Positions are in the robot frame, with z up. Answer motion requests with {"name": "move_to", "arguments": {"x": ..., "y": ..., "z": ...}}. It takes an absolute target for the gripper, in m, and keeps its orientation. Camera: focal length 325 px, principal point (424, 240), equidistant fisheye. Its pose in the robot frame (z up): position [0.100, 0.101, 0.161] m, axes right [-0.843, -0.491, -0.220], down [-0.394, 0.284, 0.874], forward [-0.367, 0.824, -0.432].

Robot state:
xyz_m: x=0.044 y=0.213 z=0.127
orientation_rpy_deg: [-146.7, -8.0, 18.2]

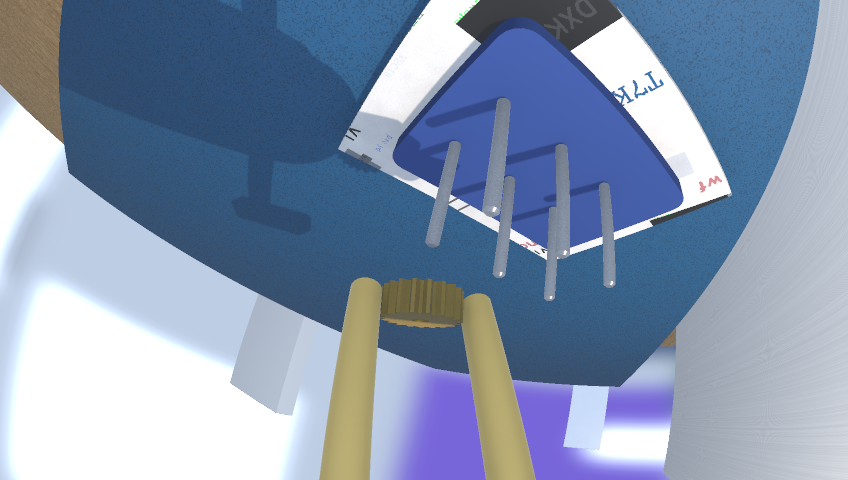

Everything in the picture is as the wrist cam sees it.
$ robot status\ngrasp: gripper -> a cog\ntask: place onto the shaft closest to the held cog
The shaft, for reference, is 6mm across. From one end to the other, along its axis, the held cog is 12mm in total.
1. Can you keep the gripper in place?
{"name": "move_to", "arguments": {"x": 0.044, "y": 0.213, "z": 0.127}}
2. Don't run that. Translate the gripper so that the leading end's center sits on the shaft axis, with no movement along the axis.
{"name": "move_to", "arguments": {"x": 0.045, "y": 0.213, "z": 0.127}}
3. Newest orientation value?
[-146.7, -8.0, 18.2]
